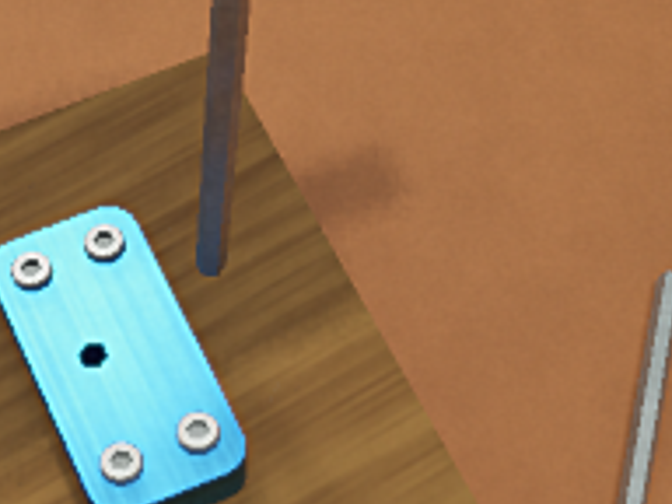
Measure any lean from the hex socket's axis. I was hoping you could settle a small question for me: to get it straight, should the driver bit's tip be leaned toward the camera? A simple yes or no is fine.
Yes
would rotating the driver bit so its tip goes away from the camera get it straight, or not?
no
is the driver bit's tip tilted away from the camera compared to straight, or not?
yes
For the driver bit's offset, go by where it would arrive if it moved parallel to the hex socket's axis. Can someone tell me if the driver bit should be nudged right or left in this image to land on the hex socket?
It should be nudged left.
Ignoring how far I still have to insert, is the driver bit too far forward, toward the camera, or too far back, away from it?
It's too far back.
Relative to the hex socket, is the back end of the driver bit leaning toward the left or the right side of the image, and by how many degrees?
Toward the right side, 5 degrees
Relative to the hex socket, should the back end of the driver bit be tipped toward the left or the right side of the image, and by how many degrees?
Toward the left side, 5 degrees
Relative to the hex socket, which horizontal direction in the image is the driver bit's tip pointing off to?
Left
